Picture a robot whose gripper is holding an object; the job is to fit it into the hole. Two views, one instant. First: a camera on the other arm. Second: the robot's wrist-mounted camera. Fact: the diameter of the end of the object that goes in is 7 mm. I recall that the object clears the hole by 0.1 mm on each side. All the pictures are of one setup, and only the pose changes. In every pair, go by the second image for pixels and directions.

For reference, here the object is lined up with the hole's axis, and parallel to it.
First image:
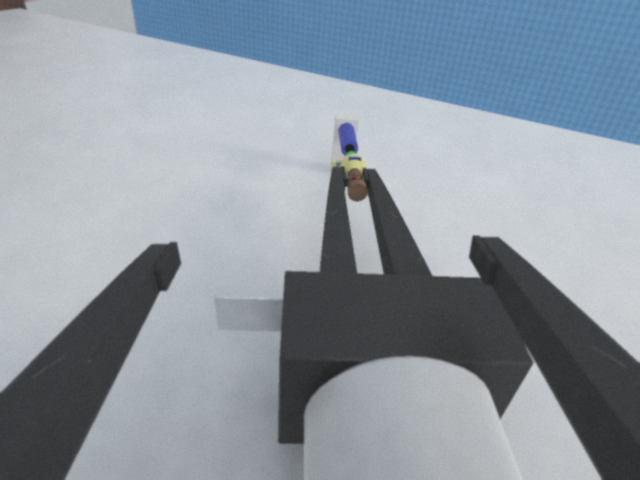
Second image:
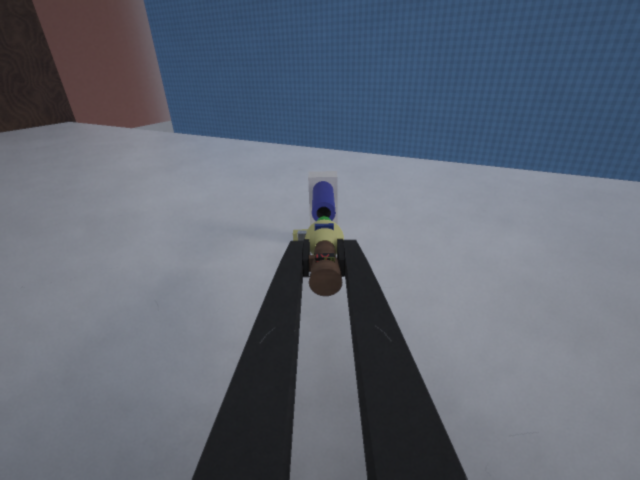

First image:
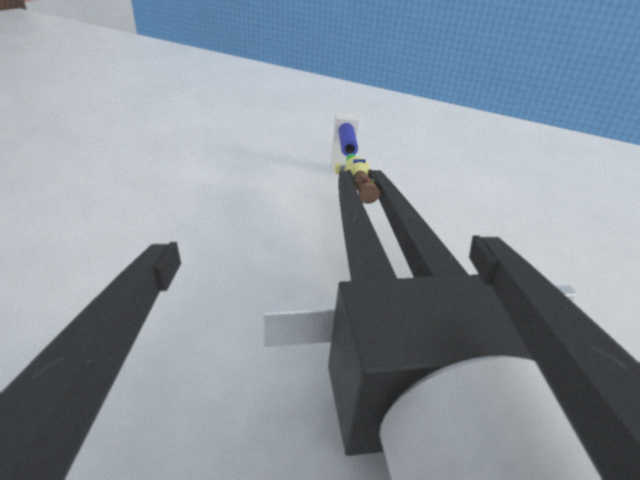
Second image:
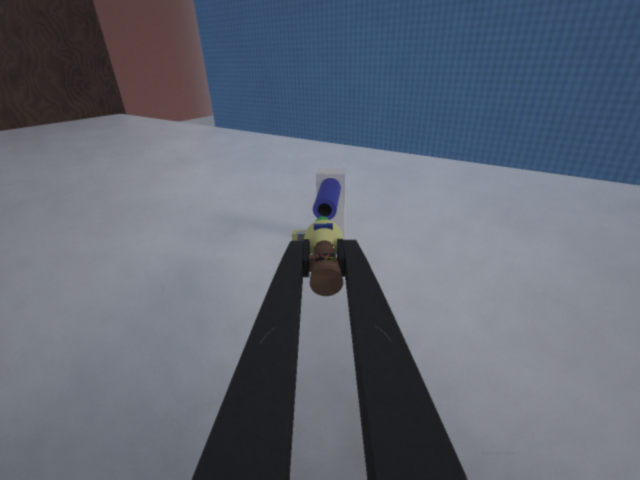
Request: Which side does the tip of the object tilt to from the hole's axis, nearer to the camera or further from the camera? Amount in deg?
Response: 3 deg further
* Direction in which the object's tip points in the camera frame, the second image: [-0.03, -0.48, 0.88]

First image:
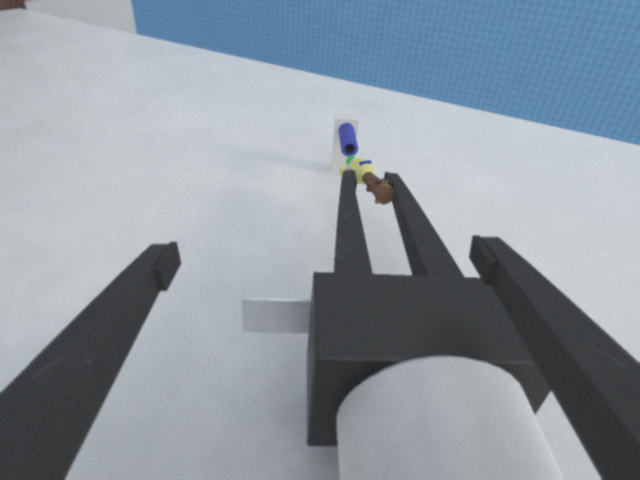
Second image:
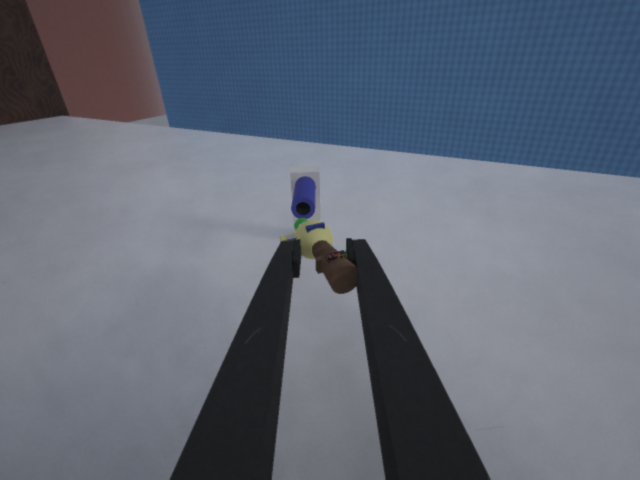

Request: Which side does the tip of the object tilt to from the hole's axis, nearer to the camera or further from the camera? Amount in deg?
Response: 3 deg further
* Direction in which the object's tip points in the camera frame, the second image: [-0.38, -0.45, 0.81]

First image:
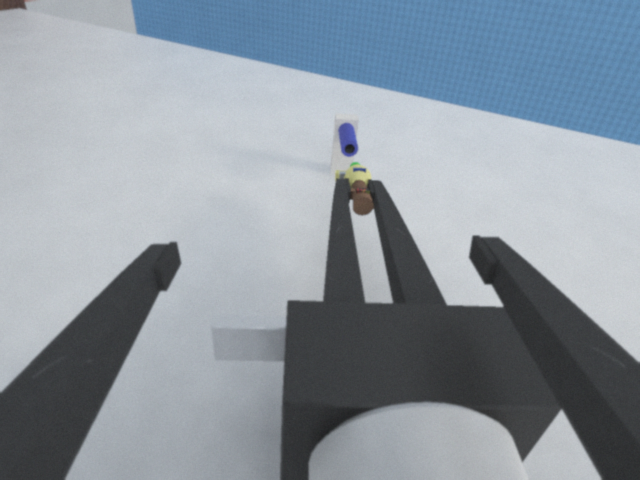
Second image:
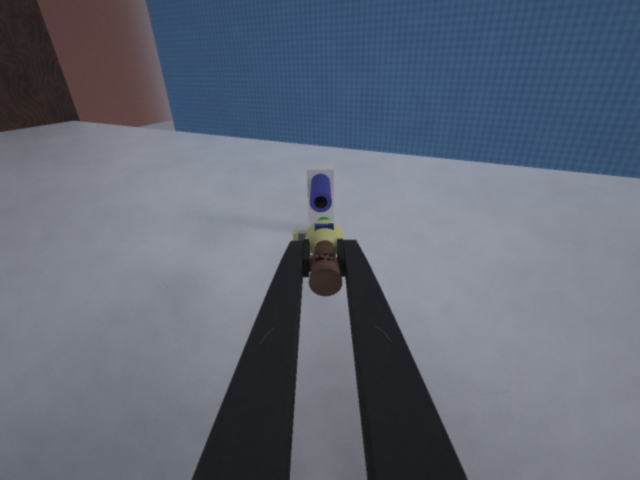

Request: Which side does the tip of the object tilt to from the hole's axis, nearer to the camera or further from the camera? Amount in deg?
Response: 0 deg
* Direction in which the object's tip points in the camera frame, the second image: [0.00, -0.48, 0.87]
